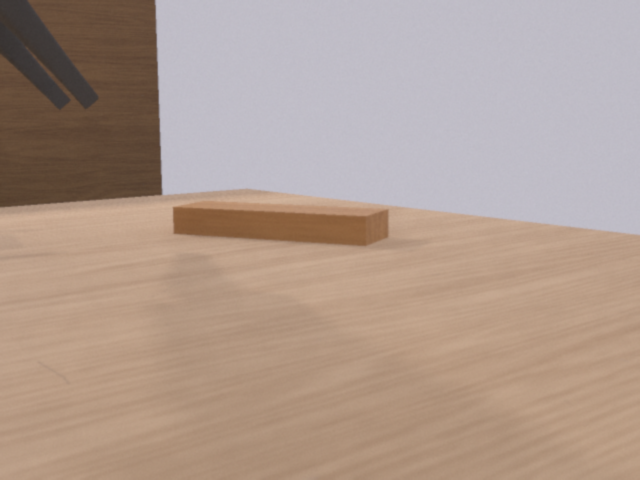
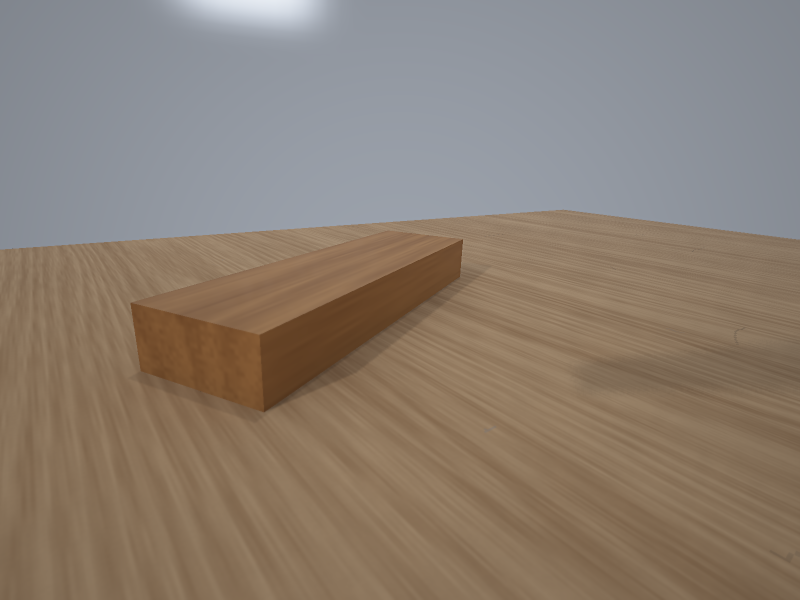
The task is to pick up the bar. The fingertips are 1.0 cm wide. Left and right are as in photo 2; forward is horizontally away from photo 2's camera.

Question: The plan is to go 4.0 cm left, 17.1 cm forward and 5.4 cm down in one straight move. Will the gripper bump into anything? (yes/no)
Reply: no
